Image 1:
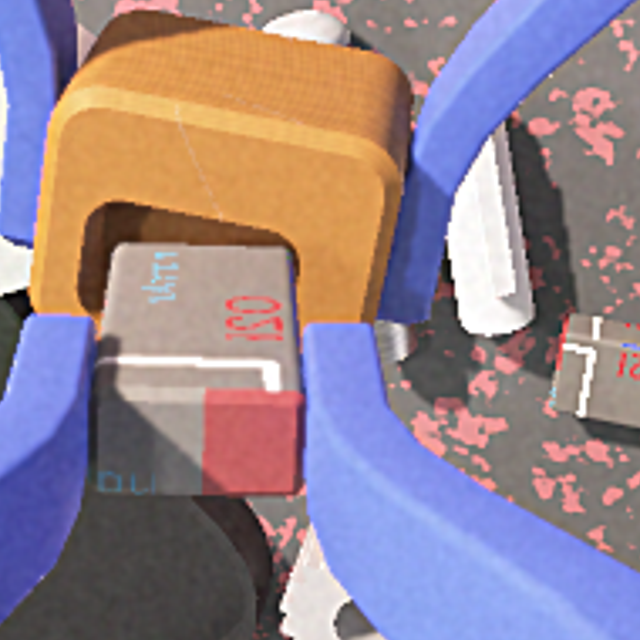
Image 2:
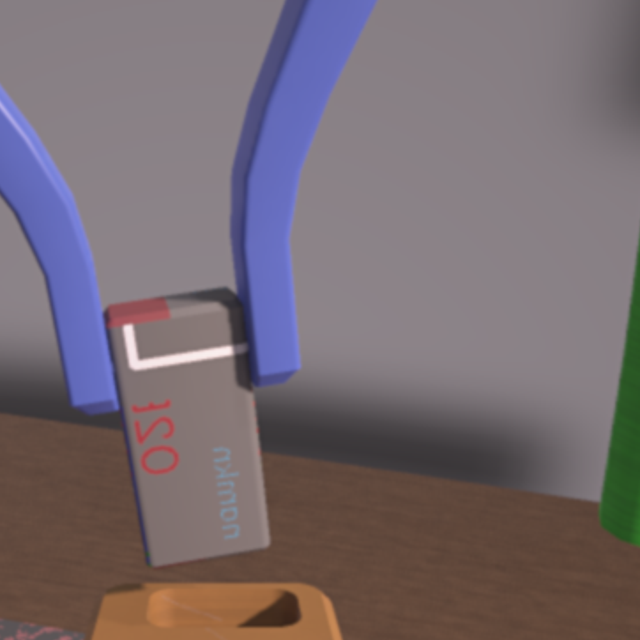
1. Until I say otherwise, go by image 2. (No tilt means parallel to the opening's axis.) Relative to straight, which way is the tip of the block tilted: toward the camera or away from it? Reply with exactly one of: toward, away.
away
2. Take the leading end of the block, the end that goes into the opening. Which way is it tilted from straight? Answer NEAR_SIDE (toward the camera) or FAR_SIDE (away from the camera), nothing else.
FAR_SIDE
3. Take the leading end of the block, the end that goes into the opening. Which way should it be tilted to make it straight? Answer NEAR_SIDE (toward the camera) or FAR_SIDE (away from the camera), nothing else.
NEAR_SIDE
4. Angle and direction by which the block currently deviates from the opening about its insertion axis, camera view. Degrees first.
7.4° counterclockwise
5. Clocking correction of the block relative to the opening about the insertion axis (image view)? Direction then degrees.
CW 7.4 deg
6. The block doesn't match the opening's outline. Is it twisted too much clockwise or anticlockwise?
anticlockwise
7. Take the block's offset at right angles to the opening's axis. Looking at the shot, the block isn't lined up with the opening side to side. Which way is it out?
Left
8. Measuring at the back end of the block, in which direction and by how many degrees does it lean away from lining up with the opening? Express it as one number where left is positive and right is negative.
+7.0°
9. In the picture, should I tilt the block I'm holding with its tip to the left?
Yes
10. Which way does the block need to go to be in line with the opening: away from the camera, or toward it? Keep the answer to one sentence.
It needs to go away from the camera.
